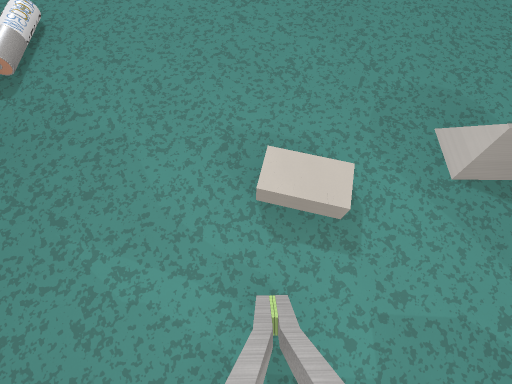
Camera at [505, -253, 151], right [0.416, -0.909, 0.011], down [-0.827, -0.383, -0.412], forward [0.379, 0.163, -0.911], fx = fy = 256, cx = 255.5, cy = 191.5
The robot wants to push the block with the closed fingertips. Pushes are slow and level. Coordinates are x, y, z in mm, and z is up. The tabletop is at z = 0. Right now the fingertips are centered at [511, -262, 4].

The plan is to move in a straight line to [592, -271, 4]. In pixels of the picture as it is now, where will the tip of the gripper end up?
[334, 184]

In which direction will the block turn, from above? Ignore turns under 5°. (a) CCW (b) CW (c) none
a

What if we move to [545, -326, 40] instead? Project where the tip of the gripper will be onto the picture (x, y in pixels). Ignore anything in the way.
[455, 291]
